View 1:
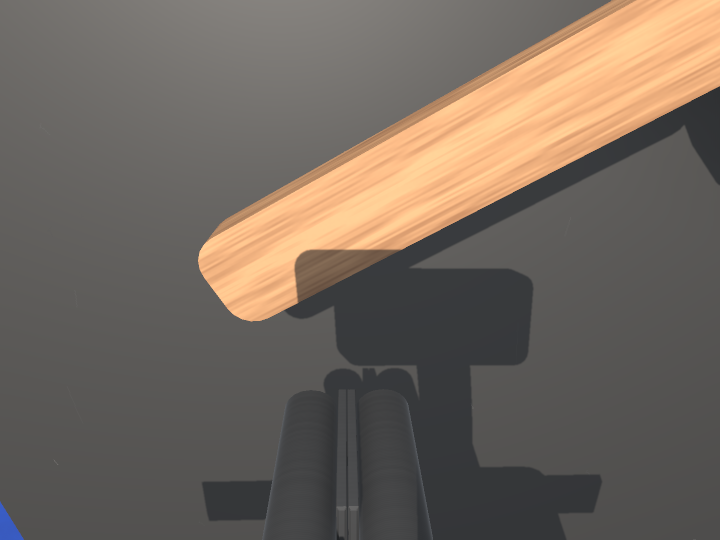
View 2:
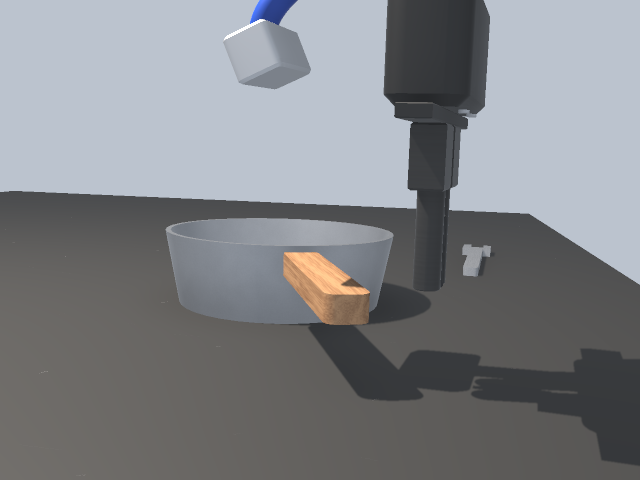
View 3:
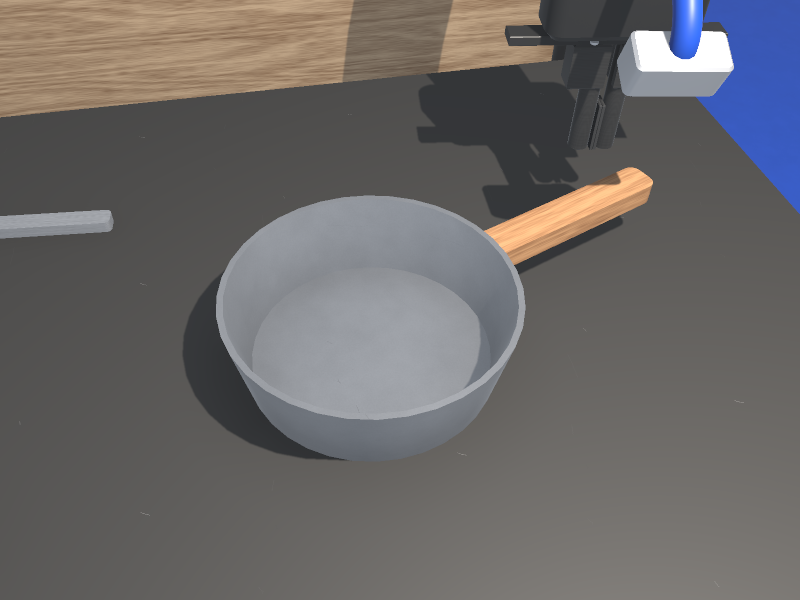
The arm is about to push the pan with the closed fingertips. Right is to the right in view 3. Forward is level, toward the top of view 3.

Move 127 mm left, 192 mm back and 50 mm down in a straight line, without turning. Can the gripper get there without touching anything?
No.
